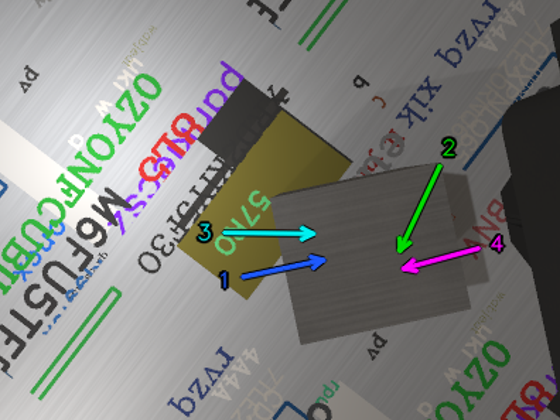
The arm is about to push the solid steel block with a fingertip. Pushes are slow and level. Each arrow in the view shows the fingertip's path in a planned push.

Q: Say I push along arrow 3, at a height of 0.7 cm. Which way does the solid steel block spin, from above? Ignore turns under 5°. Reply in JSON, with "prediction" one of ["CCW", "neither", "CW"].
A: {"prediction": "neither"}
